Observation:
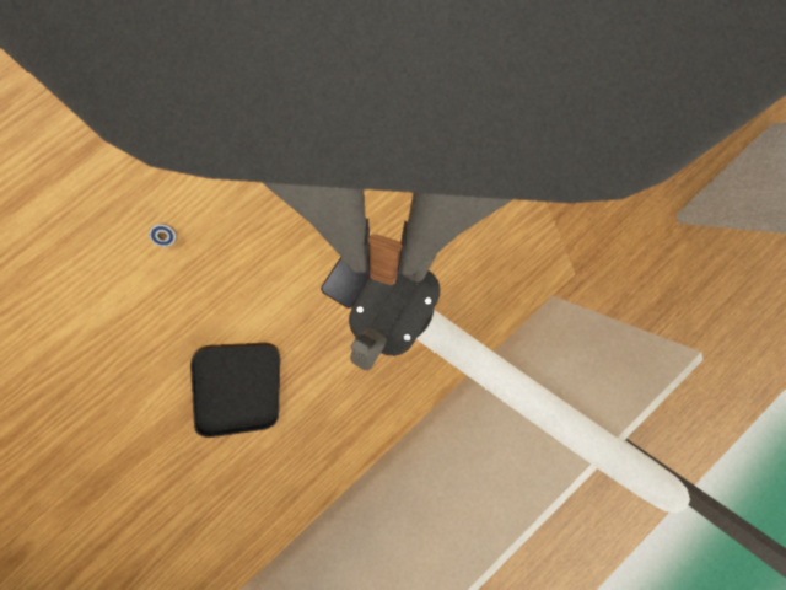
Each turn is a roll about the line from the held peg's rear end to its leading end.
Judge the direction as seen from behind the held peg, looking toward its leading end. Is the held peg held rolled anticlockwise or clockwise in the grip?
Clockwise

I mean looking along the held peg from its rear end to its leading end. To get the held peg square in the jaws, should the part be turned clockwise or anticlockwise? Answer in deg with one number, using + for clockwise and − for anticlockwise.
-15.4

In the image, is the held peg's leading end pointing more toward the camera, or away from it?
Away
